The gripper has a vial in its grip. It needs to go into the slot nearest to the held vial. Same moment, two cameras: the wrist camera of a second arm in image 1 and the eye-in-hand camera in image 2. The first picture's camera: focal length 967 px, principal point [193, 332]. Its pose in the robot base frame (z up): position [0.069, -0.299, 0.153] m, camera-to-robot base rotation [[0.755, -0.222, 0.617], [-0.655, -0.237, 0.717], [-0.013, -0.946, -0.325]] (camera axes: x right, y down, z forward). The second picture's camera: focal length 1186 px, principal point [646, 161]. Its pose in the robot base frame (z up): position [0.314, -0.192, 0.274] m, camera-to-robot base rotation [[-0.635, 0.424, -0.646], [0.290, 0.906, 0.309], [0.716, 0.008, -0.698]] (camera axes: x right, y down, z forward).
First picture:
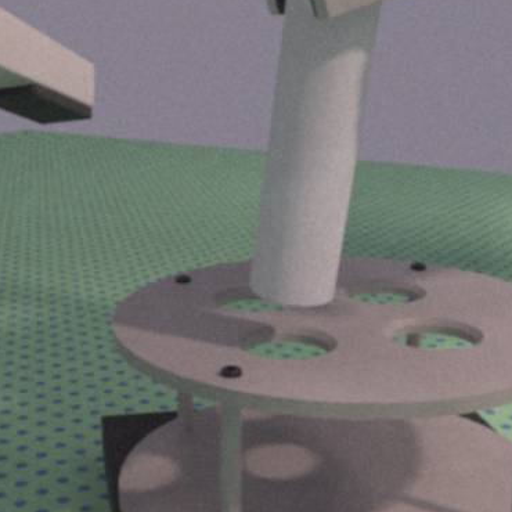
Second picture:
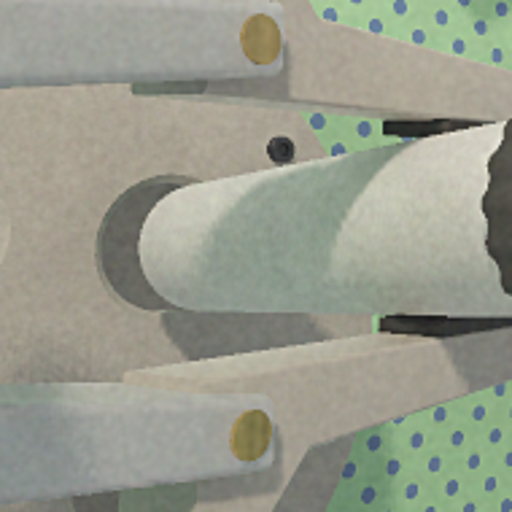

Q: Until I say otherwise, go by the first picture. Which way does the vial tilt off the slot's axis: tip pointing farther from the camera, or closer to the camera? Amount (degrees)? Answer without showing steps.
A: 3.3° farther

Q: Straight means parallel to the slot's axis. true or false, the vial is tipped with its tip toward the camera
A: false

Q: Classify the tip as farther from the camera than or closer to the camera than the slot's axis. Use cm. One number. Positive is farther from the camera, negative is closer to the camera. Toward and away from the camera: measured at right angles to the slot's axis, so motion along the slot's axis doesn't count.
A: -0.07
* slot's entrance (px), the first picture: [286, 342]
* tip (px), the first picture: [290, 293]
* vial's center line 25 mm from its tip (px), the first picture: [305, 196]
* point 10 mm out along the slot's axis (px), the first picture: [287, 304]
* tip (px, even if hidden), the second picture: [202, 247]
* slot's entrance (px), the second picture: [171, 248]
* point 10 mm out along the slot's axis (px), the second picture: [196, 251]
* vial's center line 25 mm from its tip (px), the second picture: [263, 241]
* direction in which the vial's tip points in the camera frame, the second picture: [-0.65, 0.09, 0.76]
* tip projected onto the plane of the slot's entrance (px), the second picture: [168, 242]
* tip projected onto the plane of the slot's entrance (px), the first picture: [289, 343]

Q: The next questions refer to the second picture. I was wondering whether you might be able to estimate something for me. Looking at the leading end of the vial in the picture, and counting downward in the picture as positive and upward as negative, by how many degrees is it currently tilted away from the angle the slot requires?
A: +4.5°
